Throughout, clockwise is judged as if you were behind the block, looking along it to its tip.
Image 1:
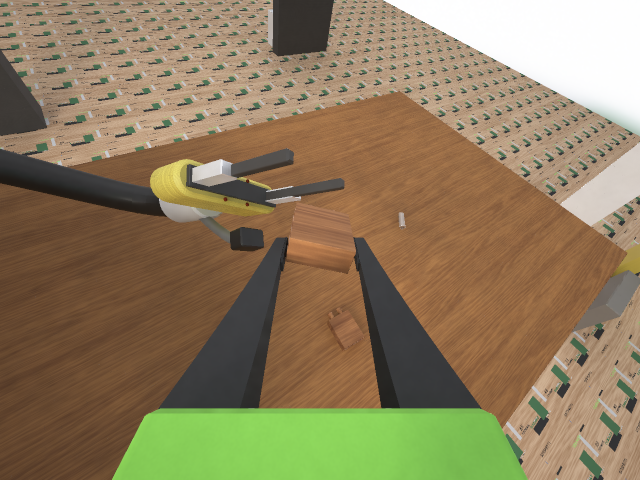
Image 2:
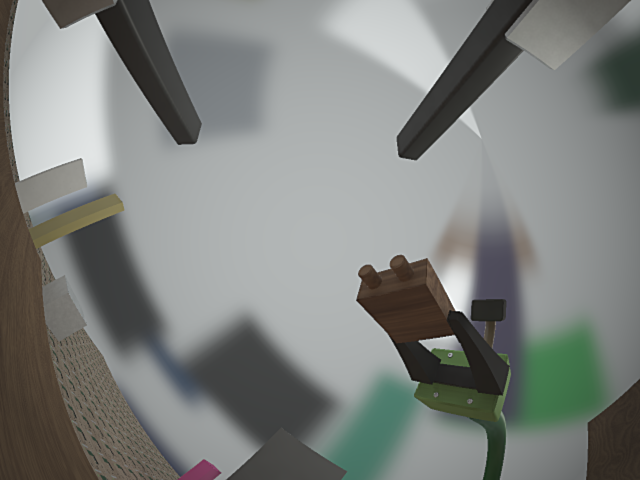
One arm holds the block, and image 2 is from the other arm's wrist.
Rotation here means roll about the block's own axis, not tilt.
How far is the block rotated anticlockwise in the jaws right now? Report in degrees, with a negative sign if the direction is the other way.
-14
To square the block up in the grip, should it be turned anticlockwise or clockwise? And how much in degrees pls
Anticlockwise, 14°
